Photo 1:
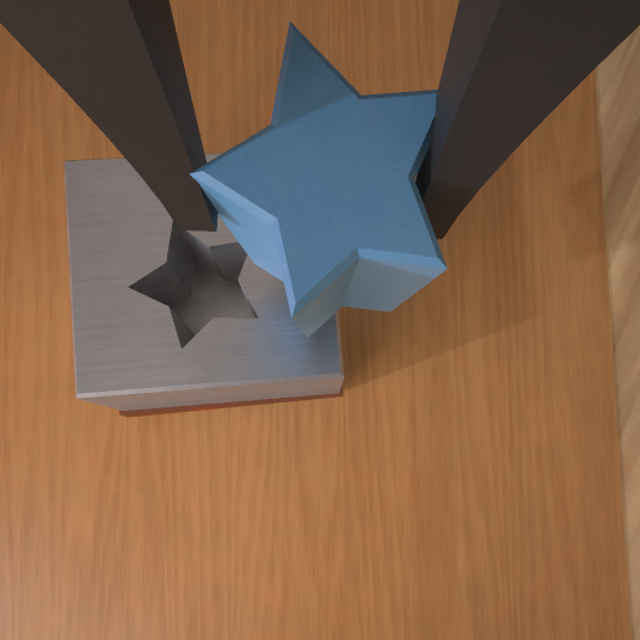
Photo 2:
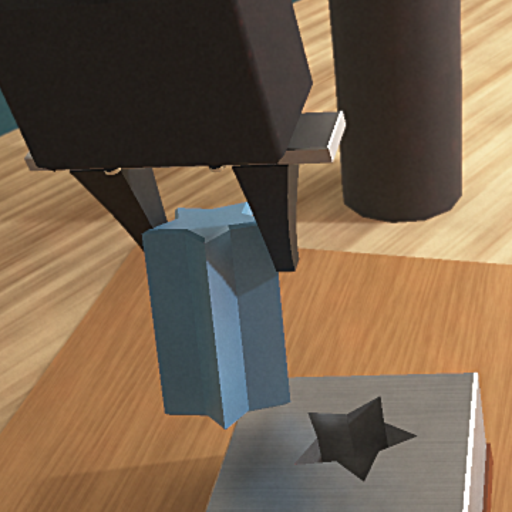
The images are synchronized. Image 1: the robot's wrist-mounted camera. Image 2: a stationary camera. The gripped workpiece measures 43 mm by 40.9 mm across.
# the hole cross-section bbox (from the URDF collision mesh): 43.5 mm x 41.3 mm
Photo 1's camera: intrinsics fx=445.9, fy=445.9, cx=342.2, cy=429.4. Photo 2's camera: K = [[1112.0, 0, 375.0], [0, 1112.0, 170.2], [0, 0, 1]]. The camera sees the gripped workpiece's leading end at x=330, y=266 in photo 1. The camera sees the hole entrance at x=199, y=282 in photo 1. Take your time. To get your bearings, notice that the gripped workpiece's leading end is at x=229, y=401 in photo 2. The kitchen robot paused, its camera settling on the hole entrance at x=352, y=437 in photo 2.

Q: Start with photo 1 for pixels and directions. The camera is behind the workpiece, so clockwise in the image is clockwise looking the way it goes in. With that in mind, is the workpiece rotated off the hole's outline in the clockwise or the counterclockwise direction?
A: It's rotated off in the clockwise direction.
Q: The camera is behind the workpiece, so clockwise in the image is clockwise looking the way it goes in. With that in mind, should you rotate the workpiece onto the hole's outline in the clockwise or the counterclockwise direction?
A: Rotate it in the counterclockwise direction.
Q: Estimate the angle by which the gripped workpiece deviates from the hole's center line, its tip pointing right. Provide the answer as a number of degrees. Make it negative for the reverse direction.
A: 4.5
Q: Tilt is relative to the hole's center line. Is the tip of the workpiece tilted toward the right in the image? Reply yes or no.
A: yes
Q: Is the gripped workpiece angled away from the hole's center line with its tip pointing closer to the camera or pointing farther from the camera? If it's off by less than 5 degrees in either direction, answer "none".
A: farther
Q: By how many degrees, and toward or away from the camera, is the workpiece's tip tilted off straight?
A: 12.1 degrees, away from the camera.
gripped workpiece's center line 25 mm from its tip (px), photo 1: x=331, y=244
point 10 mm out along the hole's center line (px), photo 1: x=190, y=269
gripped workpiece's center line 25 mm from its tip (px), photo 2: x=222, y=335
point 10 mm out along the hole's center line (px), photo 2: x=348, y=414
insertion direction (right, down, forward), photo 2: [0.13, 0.88, 0.46]
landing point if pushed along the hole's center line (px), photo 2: x=236, y=432
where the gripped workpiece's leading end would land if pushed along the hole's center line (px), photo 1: x=329, y=284
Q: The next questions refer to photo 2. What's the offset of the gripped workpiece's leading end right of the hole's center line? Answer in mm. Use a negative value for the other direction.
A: -39
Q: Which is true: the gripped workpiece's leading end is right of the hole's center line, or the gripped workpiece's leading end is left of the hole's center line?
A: left
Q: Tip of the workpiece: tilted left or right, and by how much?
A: Left by 6.1°
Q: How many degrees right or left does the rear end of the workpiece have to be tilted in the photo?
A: 6.1° left.
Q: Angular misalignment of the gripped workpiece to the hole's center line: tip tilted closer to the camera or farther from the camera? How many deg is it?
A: 11.4 degrees closer
